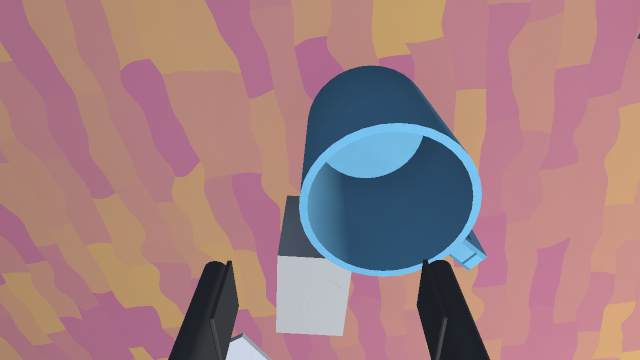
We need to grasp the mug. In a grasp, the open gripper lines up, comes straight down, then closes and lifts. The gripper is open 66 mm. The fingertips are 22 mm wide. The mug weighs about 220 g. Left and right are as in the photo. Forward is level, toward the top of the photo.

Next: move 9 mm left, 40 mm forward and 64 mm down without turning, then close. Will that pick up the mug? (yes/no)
no

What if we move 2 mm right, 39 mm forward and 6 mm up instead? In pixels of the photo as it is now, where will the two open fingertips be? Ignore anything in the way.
(223, 200) and (445, 198)

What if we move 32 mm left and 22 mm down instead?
(168, 243) and (329, 242)
